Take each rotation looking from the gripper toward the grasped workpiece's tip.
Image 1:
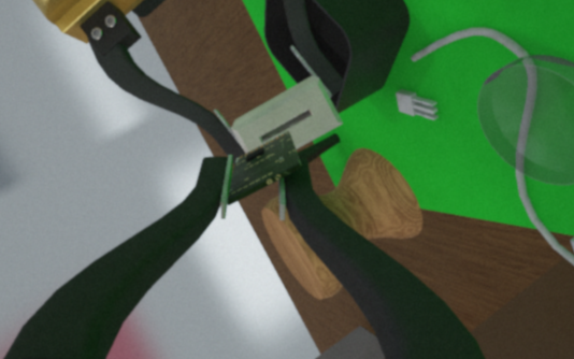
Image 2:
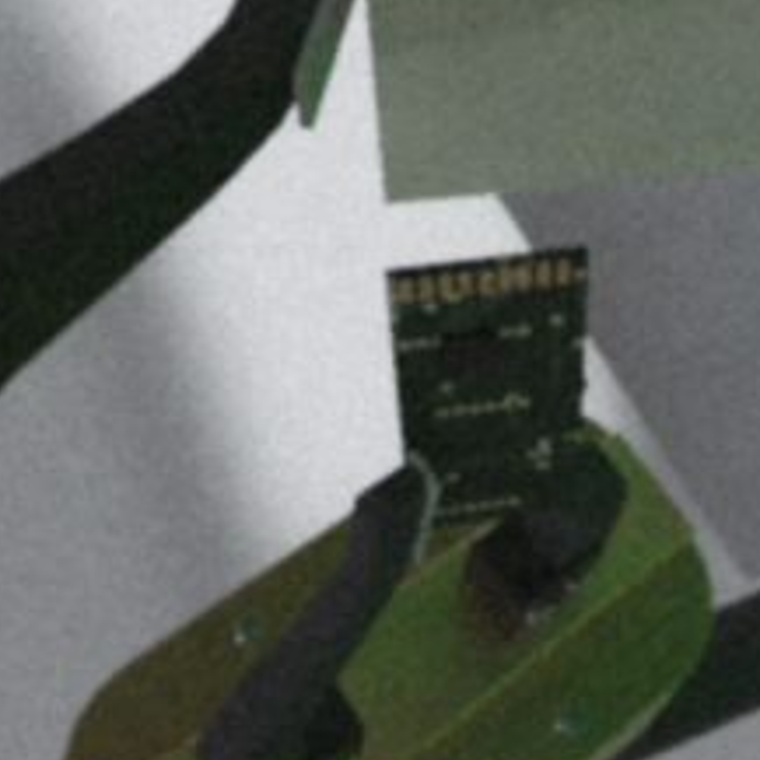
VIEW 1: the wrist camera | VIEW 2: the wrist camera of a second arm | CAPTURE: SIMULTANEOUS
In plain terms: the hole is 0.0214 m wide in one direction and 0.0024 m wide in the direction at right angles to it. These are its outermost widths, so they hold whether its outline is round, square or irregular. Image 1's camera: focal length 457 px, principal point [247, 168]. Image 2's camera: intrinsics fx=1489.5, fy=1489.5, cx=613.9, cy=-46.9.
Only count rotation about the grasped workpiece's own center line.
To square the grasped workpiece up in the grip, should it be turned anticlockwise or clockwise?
clockwise
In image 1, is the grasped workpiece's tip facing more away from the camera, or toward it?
away
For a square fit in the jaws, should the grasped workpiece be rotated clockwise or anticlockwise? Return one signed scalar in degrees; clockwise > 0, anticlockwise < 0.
29
